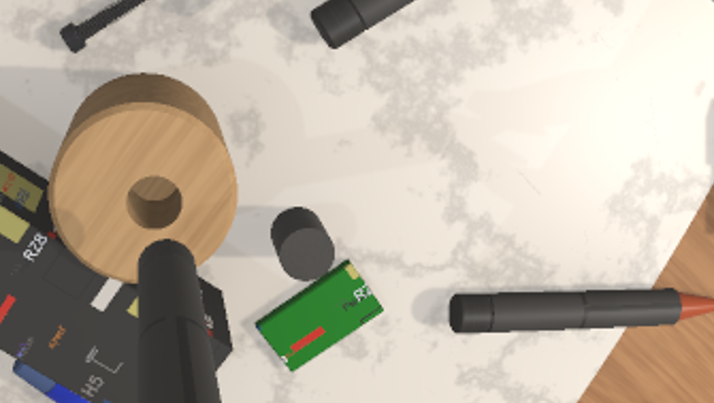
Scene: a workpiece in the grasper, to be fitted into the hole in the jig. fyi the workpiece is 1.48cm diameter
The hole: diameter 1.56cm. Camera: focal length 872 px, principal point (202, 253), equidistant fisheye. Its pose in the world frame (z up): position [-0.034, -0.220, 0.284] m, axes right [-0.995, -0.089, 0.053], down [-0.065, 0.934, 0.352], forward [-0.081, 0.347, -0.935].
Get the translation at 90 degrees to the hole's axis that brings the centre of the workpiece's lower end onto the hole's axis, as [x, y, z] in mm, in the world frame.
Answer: [3.7, -9.4, 0.0]

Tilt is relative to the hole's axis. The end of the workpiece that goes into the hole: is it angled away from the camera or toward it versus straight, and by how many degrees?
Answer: Away from the camera, 2°

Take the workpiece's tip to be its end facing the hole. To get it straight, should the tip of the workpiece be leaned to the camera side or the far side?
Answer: Lean it 2° to the camera side.

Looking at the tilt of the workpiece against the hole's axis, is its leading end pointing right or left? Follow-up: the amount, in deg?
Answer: Left, 1°

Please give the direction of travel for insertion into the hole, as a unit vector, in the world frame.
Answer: [0.00, 0.00, -1.00]

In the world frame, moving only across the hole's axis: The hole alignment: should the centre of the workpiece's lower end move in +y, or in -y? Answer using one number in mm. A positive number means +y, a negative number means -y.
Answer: -9.4

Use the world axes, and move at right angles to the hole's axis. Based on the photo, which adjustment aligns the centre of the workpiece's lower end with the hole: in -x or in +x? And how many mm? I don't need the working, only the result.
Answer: +x, 3.7 mm

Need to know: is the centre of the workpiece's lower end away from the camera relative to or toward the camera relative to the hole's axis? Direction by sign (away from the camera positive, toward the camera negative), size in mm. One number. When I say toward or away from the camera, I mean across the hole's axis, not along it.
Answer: 9.7

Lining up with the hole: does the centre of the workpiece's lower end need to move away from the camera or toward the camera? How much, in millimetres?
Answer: Toward, 9.7 mm

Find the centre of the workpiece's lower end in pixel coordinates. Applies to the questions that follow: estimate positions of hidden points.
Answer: (166, 265)

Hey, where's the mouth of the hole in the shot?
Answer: (154, 203)

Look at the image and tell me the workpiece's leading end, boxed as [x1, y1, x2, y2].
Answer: [141, 241, 191, 288]

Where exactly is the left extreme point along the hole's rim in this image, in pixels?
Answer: (126, 203)

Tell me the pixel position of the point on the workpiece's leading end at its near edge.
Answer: (165, 241)

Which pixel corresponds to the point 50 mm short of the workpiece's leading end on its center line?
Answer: (174, 348)

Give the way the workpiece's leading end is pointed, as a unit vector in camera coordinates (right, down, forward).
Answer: [-0.07, -0.32, 0.94]

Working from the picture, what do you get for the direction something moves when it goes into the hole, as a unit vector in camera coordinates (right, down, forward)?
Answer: [-0.05, -0.35, 0.93]

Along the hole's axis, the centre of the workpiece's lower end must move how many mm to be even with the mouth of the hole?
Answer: 22.8 mm

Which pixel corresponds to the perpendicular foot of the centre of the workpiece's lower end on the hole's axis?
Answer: (154, 230)

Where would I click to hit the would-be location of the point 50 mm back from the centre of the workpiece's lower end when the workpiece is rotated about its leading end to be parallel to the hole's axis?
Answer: (170, 355)

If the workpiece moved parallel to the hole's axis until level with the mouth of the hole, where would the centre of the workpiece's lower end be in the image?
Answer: (165, 235)
